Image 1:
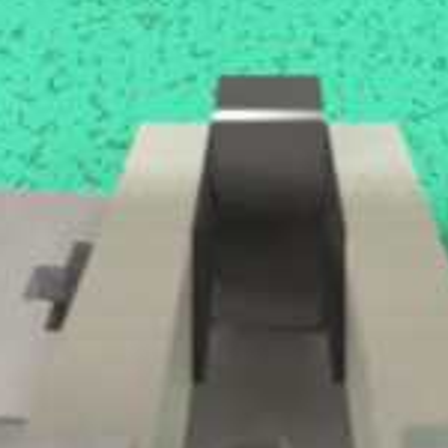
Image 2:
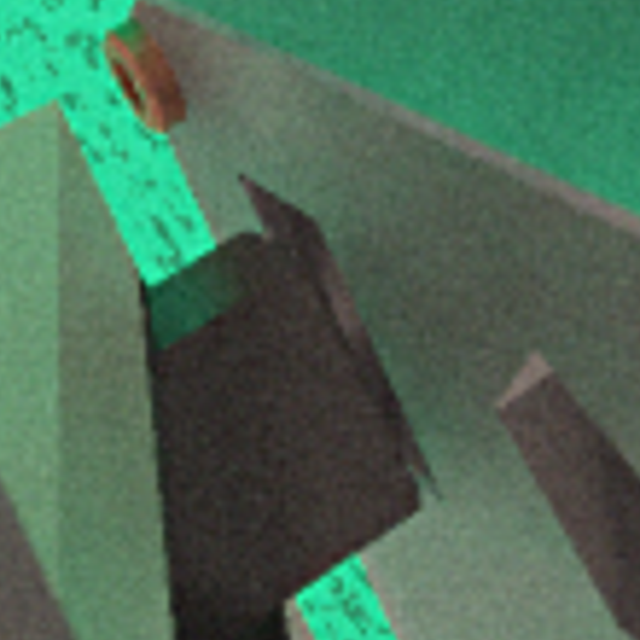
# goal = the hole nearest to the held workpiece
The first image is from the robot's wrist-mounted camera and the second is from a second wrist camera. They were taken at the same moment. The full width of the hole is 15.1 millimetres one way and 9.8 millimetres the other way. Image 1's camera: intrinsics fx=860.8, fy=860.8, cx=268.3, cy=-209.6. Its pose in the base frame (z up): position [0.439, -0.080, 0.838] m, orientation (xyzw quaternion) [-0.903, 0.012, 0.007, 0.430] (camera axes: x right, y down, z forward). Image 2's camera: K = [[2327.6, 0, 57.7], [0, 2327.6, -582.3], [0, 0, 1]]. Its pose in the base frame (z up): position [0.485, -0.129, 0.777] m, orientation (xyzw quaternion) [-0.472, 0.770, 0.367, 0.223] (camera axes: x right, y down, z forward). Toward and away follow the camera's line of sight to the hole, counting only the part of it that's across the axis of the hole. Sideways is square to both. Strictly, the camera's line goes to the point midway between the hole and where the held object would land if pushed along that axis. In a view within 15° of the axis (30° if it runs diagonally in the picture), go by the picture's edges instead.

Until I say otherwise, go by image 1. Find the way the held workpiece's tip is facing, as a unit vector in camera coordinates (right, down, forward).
[0.00, 0.95, 0.31]
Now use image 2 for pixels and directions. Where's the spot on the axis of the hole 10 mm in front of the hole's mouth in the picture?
(171, 439)
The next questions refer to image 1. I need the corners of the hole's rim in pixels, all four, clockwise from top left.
(219, 263), (325, 268), (325, 330), (211, 324)
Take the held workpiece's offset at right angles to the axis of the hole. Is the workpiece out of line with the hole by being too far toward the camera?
Yes
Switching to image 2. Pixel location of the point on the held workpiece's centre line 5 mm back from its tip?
(255, 413)
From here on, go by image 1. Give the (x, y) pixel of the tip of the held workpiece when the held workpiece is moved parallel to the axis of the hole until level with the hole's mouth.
(268, 309)
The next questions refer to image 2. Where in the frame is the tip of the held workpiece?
(338, 359)
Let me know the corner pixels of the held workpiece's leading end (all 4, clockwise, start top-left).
(260, 234), (312, 262), (421, 491), (363, 450)
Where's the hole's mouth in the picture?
(337, 332)
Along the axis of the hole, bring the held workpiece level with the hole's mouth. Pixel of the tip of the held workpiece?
(357, 347)
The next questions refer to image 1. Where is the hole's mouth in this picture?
(270, 295)
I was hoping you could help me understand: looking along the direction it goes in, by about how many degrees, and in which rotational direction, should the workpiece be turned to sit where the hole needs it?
4° clockwise
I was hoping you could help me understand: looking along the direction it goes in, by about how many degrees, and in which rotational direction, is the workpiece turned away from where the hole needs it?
4° counterclockwise
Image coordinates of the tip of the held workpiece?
(268, 303)
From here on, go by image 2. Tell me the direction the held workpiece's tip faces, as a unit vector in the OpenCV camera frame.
[0.86, -0.41, 0.31]
